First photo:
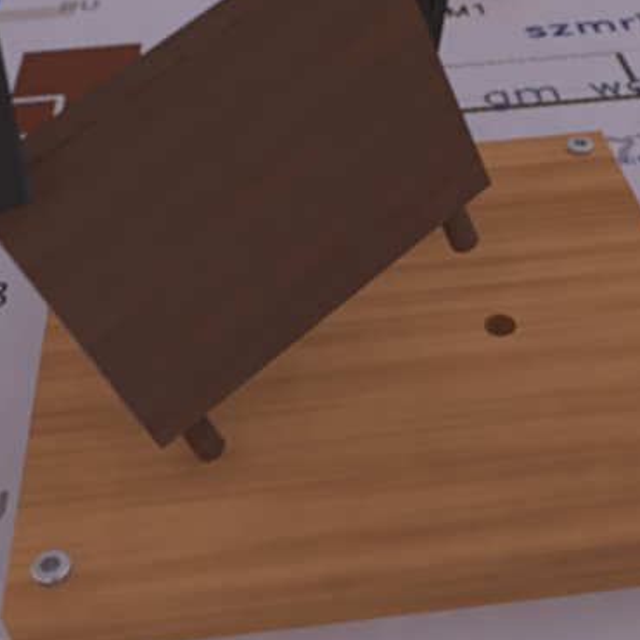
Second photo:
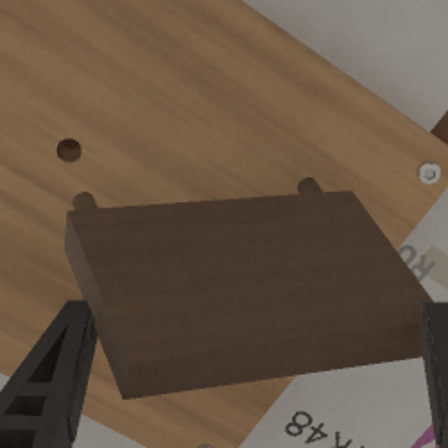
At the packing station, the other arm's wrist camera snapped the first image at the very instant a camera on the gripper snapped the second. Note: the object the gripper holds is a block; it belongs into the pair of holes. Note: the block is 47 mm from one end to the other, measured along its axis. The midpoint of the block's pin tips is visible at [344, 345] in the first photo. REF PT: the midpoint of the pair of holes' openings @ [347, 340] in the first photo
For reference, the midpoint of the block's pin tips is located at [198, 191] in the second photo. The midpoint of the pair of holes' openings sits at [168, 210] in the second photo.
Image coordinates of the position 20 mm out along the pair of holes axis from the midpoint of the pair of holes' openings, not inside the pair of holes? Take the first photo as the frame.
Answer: [340, 229]
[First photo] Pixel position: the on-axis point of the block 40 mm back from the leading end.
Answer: [205, 102]
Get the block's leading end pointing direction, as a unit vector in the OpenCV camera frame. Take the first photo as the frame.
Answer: [0.39, 0.71, 0.59]
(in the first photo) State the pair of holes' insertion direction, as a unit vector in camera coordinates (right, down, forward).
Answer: [0.04, 0.76, 0.65]
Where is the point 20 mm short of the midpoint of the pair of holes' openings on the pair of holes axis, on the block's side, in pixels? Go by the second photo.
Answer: [172, 252]
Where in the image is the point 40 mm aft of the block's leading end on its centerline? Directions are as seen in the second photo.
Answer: [276, 328]
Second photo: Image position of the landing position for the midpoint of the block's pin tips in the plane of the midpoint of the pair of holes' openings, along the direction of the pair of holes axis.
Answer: [196, 178]
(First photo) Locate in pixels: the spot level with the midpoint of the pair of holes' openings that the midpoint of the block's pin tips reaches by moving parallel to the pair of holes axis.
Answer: [347, 382]
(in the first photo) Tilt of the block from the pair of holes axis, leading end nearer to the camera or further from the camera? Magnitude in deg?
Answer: nearer, 2°
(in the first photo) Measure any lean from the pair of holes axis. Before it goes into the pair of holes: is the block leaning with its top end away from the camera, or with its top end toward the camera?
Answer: away
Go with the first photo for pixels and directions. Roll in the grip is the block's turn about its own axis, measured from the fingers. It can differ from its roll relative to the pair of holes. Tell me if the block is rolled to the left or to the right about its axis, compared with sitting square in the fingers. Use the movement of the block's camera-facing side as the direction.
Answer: left
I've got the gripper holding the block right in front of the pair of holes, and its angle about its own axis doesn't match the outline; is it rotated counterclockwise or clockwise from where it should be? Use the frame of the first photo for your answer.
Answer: It's rotated 29° counterclockwise from where it should be.
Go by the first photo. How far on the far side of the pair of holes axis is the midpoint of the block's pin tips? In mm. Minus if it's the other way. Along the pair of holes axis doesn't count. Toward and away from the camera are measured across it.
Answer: -8.6
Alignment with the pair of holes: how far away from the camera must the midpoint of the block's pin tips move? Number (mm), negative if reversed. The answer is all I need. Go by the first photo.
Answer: 8.6
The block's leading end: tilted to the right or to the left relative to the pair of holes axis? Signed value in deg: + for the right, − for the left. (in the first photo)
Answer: 21
